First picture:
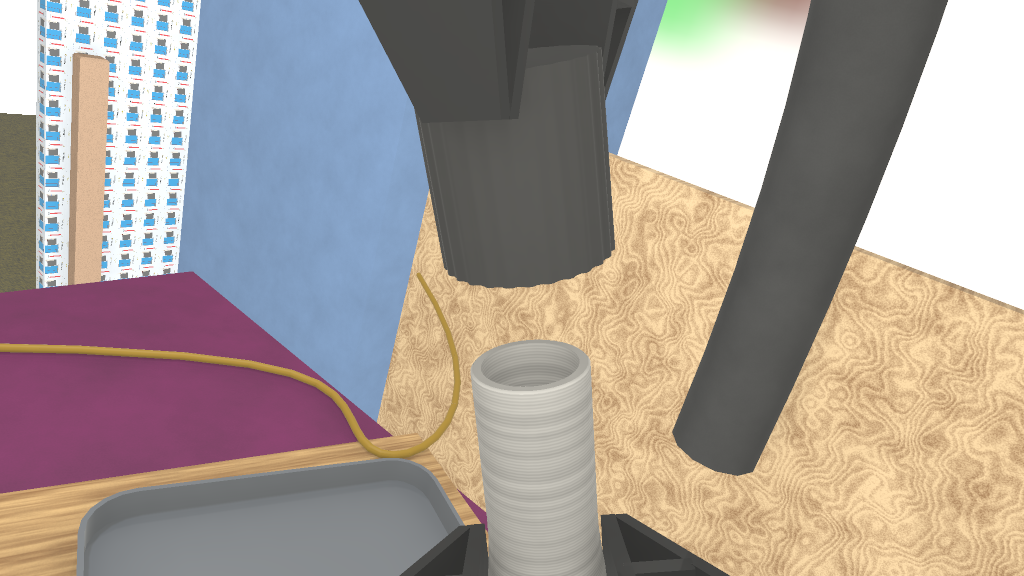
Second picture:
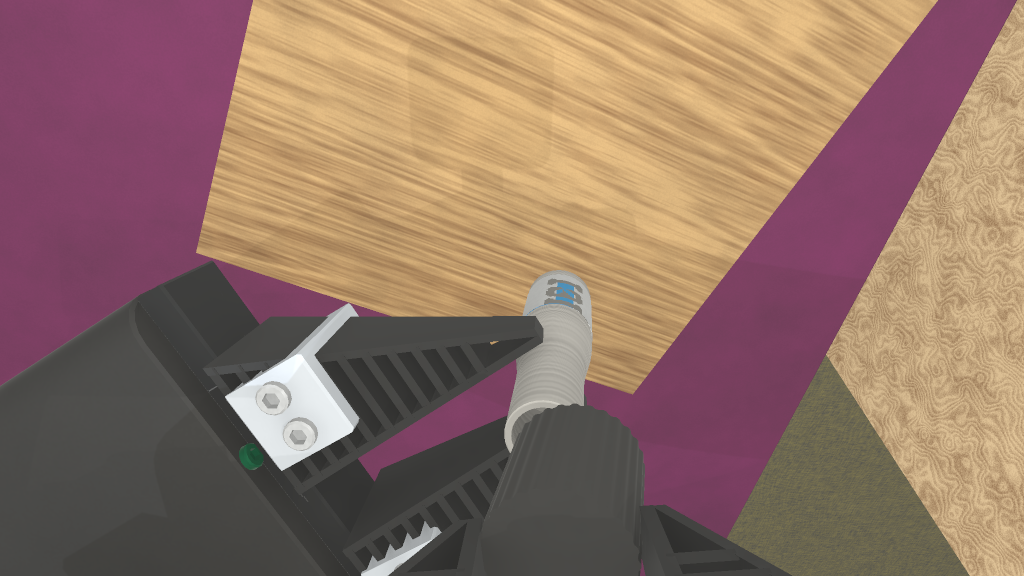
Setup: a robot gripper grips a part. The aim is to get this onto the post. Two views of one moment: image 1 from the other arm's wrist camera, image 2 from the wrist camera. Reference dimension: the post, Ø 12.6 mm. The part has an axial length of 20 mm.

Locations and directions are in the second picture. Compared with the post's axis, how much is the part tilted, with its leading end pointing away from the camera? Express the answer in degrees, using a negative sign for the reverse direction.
-1
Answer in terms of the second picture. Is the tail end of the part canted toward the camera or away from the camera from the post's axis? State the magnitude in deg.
away, 1°
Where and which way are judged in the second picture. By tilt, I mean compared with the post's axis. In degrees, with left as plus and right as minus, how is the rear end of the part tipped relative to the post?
+6°
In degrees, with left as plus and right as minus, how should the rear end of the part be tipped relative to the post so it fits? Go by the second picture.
-6°
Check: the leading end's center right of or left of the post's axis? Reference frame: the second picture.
right
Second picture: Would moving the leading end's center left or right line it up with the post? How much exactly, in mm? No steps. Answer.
left, 5.2 mm
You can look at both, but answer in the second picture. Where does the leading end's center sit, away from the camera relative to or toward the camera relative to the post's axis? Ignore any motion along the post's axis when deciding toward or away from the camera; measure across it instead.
toward
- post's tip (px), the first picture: (530, 363)
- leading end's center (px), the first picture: (528, 251)
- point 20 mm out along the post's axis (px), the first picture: (514, 171)
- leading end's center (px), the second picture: (577, 462)
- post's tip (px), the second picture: (543, 437)
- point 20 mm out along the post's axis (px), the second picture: (534, 517)
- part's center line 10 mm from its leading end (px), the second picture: (568, 506)
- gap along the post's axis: 10.5 mm
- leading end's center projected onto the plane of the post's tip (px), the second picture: (578, 425)
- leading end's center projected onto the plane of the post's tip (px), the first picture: (535, 340)
